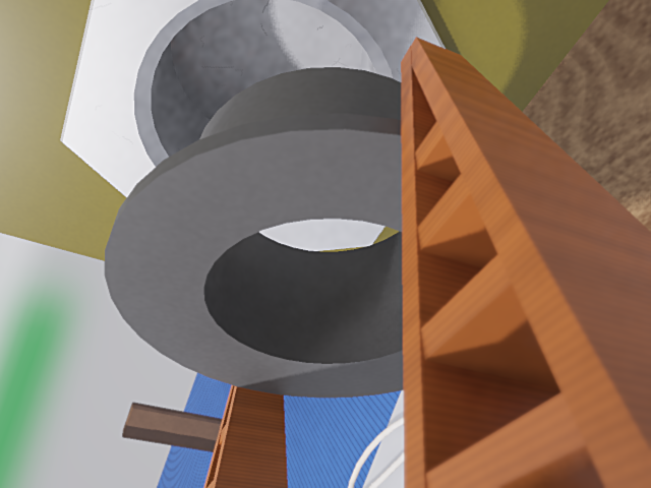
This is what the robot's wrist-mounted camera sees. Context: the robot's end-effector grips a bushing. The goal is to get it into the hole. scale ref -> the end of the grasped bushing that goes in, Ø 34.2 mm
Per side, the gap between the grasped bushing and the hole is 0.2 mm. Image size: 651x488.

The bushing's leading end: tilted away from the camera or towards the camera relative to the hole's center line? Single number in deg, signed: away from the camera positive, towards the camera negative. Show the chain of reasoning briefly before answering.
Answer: If it were straight, the bushing would be seen about 35° from end-on
It's seen about 43° from end-on
Its tail end leans 43 - 35 = 8° away from the camera, so its leading end points towards the camera
Answer: -8
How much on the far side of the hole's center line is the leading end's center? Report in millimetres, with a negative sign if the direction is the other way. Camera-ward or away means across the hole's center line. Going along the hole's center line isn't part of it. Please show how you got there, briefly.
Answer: Leading end at (328, 185), hole at (268, 123)
Gap along the axis ≈ 16.0 mm
Pushed straight in, it lands at (319, 124)
Its miss has a component of 5.2 px away from the camera
Scale that way ≈ 6.0 px/mm
Offset = 5.2 / 6.0 = 0.9 mm
Answer: +0.9
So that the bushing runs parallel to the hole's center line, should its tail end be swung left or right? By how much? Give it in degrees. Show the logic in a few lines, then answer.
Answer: Leading end at (328, 185)
10 mm back along its center line: (329, 244)
If it were straight, that would be at (336, 235)
The difference has a component of 7.5 px left
At about 8.63 px/mm, that's 7.5 / 8.63 = 0.9 mm
Its tail end leans asin(0.9 / 10) = 5° that way, so its leading end points right
Answer: 5 degrees right
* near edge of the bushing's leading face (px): (323, 67)
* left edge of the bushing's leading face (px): (196, 188)
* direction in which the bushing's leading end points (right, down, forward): [0.00, -0.76, 0.65]
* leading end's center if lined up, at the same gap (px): (269, 184)
